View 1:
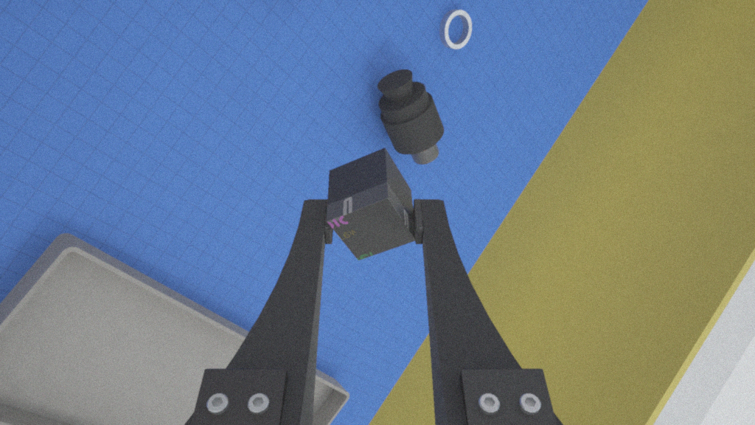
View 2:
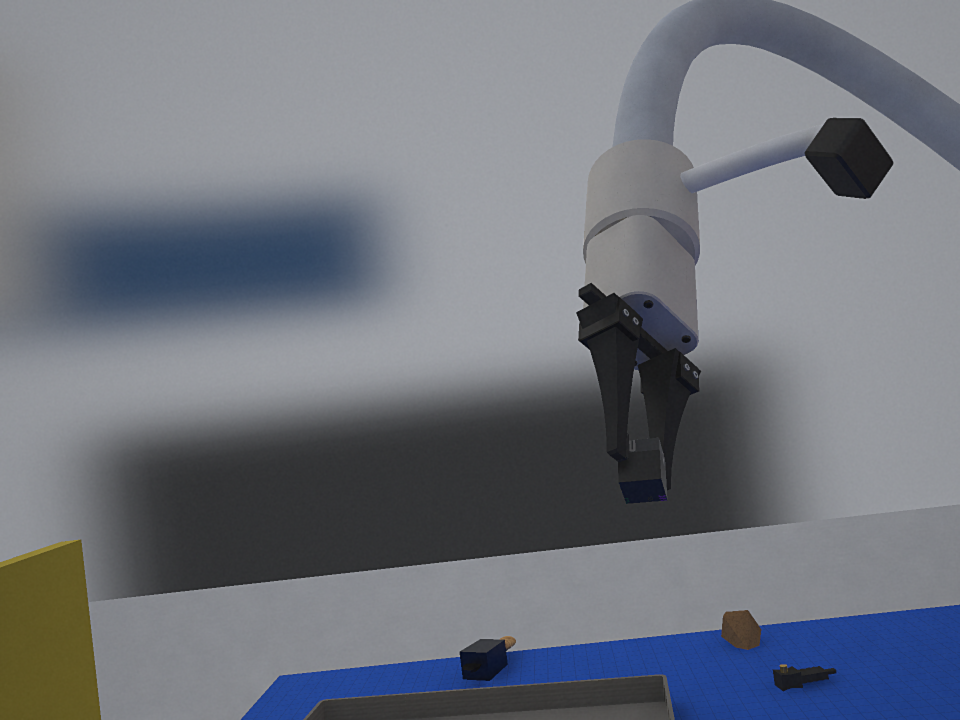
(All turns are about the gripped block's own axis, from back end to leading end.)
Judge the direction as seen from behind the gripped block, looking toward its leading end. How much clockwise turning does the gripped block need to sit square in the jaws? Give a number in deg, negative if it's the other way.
26.7
